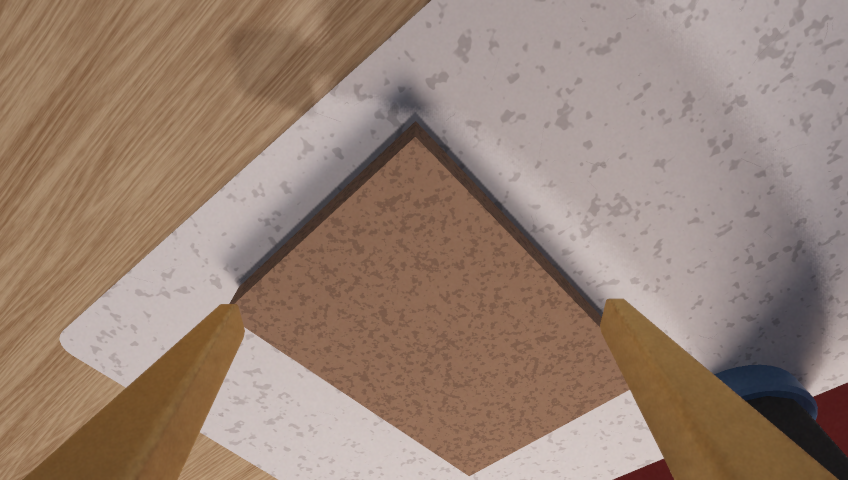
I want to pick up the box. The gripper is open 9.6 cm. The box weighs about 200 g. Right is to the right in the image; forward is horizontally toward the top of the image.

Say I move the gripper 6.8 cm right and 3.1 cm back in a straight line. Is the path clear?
Yes.
